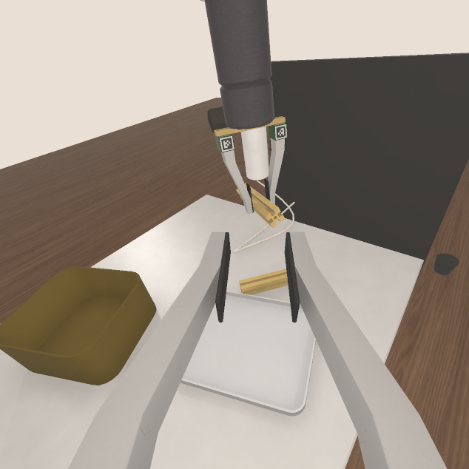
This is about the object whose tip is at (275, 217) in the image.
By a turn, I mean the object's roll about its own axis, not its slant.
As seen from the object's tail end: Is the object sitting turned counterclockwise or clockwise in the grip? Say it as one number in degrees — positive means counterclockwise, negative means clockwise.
-22
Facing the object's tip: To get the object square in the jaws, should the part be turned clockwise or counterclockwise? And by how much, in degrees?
Clockwise, 22°
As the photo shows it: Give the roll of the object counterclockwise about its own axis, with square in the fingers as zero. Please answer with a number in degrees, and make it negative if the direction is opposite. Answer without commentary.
22
